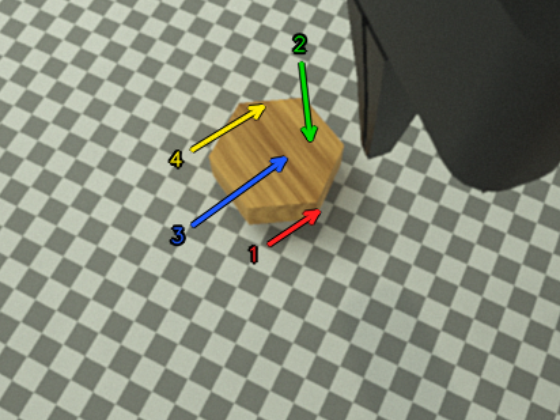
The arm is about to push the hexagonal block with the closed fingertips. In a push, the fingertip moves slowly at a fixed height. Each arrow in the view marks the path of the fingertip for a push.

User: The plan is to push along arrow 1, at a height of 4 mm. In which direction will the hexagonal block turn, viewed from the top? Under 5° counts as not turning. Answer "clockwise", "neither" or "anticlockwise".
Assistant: anticlockwise
